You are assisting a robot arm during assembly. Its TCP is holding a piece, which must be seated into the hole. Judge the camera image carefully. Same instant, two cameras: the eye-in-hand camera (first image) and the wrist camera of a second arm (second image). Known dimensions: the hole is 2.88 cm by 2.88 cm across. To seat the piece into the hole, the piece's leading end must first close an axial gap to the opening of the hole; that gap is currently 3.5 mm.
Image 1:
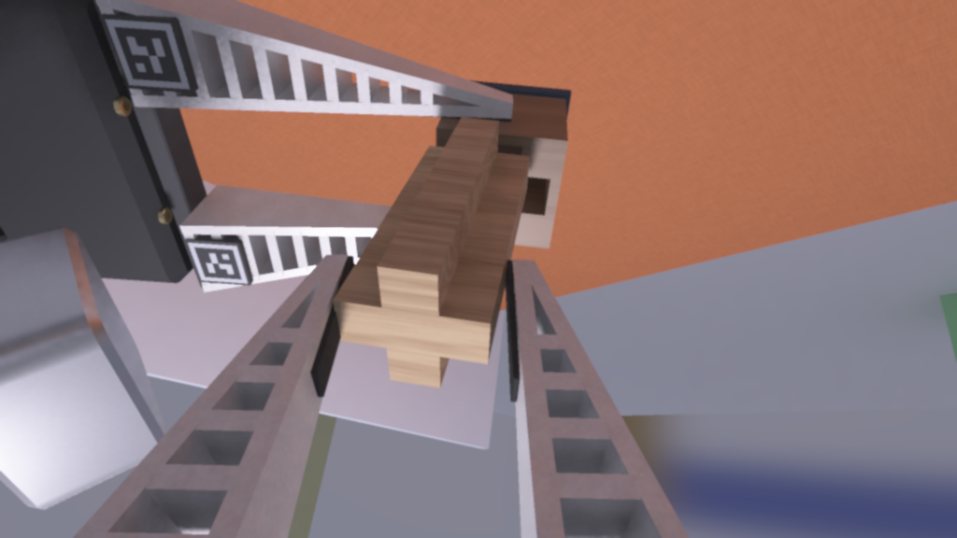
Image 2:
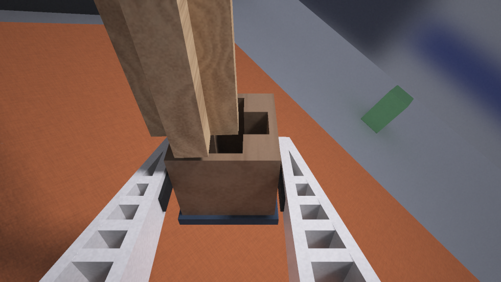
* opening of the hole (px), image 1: x=496, y=192
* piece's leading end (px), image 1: x=478, y=167
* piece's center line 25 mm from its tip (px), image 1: x=458, y=216
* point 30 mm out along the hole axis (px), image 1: x=485, y=255
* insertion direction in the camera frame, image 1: [0.11, -0.61, 0.78]
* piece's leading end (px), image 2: x=196, y=124
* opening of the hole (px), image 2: x=226, y=122
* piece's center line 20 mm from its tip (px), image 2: x=184, y=69
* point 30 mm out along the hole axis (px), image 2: x=218, y=34
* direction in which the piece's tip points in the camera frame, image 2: [0.01, 0.67, 0.74]
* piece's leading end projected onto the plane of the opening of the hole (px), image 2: x=198, y=132
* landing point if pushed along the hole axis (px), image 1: x=480, y=161
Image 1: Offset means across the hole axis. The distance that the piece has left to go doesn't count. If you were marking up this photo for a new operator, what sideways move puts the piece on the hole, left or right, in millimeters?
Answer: Right, 6 mm
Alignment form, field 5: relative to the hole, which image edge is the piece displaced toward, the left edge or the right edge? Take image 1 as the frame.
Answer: Left edge
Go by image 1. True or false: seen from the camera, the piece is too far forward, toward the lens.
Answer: True
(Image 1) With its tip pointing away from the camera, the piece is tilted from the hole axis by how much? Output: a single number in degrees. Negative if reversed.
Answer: 0
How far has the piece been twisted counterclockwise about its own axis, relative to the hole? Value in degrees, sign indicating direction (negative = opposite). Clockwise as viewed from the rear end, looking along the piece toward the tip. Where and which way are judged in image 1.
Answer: 1
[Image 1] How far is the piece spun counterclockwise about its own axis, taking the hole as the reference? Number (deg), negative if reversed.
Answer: 1
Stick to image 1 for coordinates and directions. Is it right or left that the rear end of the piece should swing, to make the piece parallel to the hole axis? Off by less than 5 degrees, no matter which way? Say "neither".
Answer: neither
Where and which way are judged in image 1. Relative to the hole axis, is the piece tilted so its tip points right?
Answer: yes
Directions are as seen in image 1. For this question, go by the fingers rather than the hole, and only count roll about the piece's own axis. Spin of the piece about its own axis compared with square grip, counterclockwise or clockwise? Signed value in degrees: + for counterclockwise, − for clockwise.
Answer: 0
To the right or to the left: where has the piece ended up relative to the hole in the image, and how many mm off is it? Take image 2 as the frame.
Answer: To the left, 10 mm
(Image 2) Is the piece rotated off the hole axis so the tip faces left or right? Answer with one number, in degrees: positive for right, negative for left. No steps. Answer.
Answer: 1
